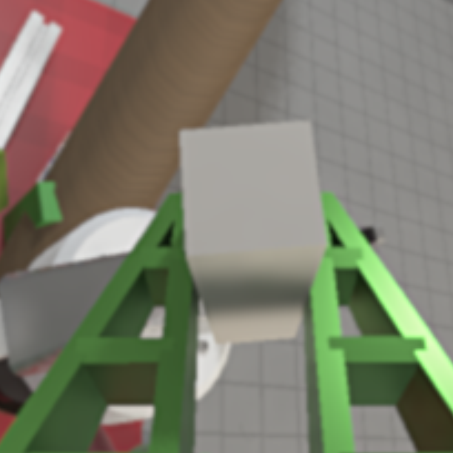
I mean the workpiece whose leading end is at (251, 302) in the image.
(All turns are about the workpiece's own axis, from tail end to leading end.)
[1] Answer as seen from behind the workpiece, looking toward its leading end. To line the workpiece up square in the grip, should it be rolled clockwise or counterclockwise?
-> clockwise

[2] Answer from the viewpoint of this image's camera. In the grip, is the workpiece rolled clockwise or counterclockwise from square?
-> counterclockwise
